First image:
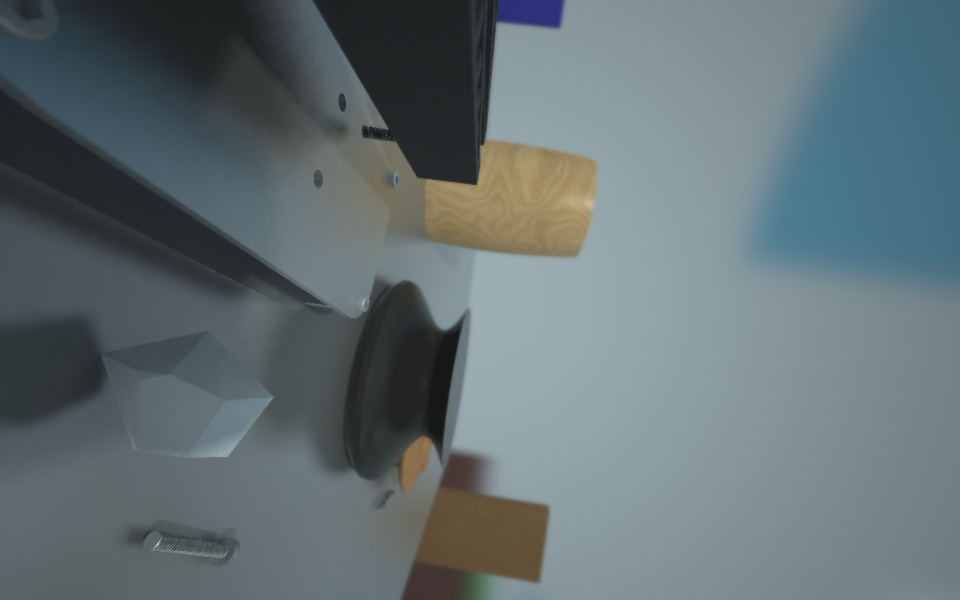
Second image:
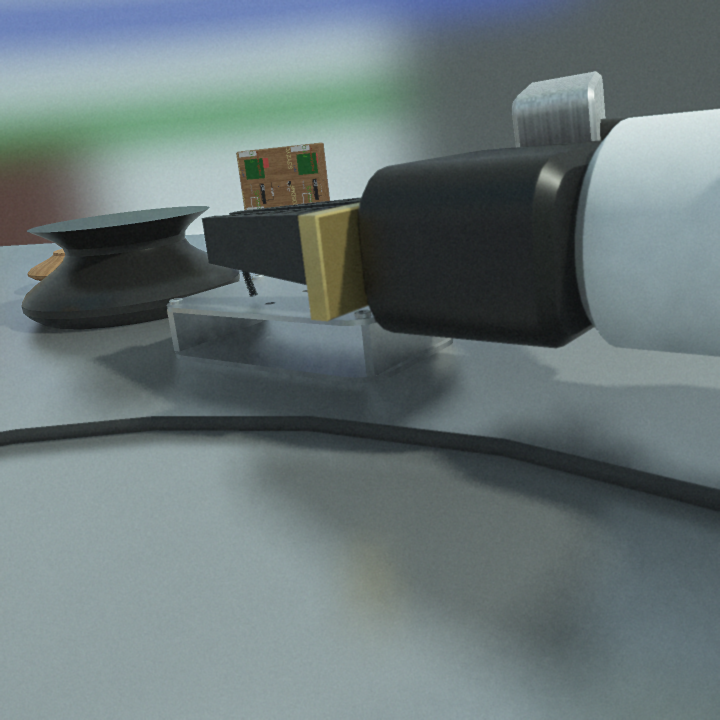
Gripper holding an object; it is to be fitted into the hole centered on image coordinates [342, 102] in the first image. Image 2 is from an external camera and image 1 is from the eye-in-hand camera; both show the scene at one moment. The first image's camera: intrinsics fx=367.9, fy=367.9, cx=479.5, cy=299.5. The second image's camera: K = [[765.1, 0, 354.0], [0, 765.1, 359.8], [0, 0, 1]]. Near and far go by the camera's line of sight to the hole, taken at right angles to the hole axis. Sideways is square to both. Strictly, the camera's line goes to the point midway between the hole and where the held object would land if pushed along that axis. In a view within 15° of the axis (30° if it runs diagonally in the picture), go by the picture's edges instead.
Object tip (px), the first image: [362, 131]
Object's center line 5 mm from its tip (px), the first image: [384, 134]
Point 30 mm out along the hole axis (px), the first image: [481, 118]
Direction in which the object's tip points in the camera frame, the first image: [-0.98, -0.09, -0.15]
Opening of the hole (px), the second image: [269, 303]
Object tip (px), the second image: [253, 295]
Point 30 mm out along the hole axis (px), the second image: [257, 211]
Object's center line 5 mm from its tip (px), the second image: [248, 281]
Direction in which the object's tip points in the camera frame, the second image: [0.31, 0.92, 0.24]
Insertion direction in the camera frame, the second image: [0.11, 0.95, 0.28]
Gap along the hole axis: 0.0021 m
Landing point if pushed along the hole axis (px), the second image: [254, 302]
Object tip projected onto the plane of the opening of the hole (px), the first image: [353, 130]
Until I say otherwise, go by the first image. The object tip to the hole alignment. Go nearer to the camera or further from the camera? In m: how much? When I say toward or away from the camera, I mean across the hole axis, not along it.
0.0054 m nearer
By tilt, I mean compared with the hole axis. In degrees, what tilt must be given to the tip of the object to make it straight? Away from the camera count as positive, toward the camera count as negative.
+12°
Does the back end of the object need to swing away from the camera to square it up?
No
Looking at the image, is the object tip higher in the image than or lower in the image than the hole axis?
Lower
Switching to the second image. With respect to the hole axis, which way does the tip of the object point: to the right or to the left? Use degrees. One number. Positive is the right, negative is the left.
+11
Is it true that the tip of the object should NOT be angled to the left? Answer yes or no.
no
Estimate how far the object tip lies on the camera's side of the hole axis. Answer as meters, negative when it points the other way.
-0.0057
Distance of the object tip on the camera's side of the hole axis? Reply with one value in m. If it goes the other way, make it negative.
-0.0057
